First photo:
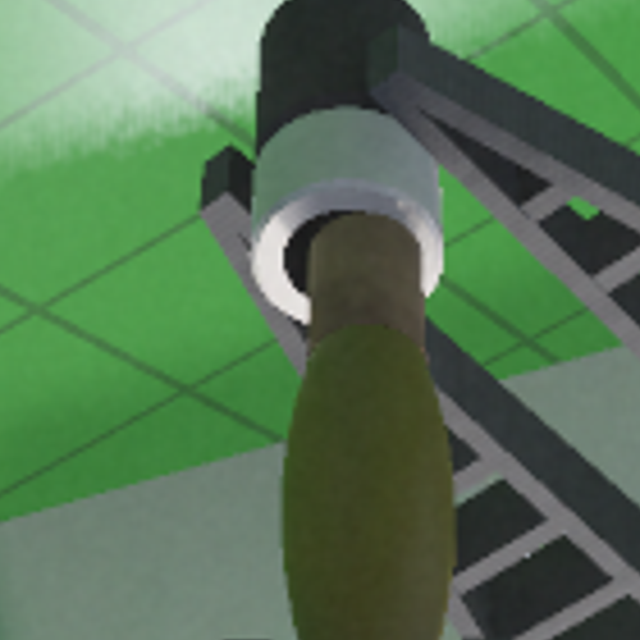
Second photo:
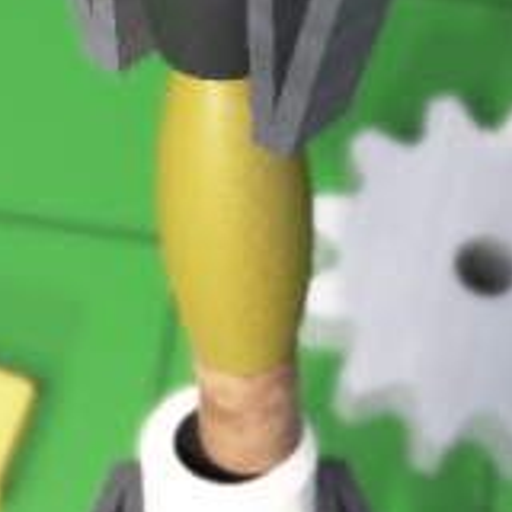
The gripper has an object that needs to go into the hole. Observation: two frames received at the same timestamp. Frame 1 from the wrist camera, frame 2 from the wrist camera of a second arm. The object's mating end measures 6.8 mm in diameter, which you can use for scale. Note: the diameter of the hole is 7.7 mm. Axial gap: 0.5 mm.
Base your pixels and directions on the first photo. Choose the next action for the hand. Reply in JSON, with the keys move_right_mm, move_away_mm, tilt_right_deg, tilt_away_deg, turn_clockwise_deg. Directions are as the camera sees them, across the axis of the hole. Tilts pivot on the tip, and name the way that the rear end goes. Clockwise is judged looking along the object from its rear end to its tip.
{"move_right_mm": -1.1, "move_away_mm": 1.0, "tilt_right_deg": 0, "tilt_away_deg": -3, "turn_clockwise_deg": 0}
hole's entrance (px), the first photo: (346, 259)
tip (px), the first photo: (365, 252)
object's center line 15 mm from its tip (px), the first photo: (367, 436)
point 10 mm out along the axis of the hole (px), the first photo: (347, 371)
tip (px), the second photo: (251, 435)
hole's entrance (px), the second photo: (229, 441)
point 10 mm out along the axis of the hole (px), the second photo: (227, 334)
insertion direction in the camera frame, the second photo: [0.03, 0.80, 0.60]
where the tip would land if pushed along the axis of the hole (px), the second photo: (251, 441)
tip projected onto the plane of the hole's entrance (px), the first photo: (365, 247)
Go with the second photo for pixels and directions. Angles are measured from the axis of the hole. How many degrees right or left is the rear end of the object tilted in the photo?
2° left.
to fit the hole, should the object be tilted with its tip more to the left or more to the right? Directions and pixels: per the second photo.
left
